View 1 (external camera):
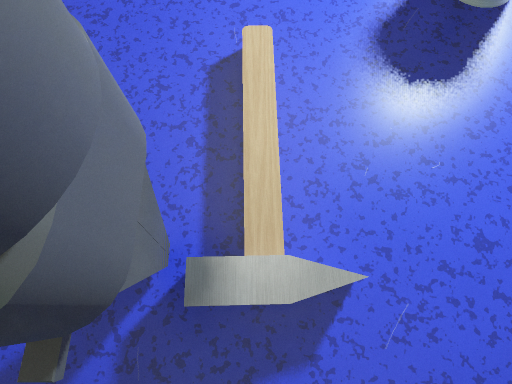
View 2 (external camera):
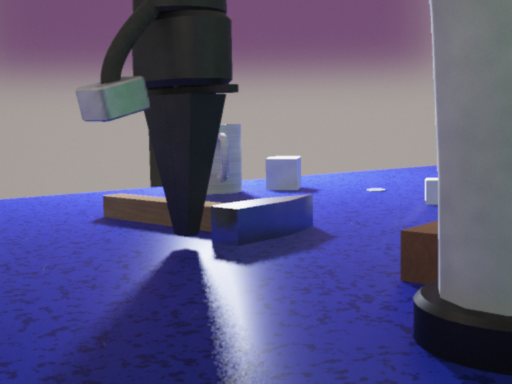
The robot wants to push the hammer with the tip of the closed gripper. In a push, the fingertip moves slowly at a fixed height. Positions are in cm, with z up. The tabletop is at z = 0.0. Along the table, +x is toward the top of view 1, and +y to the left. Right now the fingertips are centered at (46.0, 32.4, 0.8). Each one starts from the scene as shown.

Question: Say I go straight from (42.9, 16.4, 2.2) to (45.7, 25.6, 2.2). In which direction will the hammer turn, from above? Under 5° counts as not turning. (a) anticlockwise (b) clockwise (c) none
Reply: a

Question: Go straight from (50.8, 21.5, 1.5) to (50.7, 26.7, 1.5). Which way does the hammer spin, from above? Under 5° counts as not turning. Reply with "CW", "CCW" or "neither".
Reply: CCW

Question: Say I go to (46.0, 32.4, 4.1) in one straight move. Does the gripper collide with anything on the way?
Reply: No

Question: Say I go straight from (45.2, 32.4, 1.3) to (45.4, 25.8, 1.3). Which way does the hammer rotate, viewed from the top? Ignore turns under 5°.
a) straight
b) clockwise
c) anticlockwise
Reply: a

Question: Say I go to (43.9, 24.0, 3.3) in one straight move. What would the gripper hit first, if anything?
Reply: The hammer

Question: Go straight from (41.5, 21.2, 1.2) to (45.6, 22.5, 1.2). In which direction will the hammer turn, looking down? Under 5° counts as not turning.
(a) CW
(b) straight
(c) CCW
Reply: c

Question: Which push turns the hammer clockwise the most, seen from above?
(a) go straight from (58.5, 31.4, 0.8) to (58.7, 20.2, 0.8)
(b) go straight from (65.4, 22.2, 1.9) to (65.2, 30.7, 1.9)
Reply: (a)

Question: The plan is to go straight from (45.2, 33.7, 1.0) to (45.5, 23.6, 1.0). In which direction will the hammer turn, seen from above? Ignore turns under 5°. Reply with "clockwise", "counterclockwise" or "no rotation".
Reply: no rotation

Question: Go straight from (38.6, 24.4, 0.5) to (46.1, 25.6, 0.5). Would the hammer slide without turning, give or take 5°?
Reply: Yes

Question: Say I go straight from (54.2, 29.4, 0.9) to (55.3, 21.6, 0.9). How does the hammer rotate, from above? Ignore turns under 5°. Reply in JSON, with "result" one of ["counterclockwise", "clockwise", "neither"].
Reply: {"result": "clockwise"}

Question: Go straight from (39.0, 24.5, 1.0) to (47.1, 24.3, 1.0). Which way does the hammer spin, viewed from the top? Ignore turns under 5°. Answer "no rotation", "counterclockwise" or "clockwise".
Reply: counterclockwise
